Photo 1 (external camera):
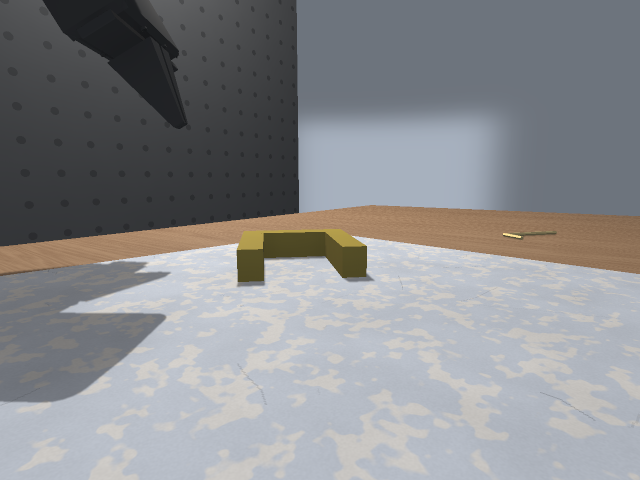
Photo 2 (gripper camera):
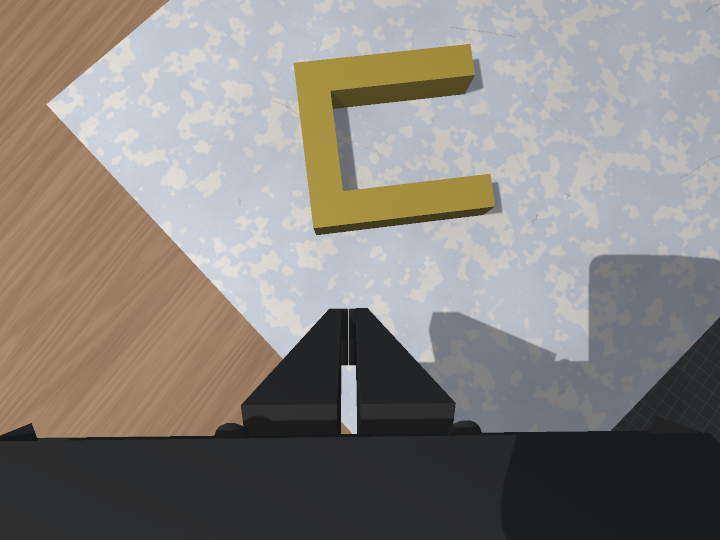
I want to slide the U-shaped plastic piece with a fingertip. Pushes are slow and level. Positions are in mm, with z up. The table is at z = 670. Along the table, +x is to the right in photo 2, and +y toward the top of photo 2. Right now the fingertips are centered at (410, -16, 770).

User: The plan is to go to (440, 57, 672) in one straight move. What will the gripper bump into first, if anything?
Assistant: The U-shaped plastic piece
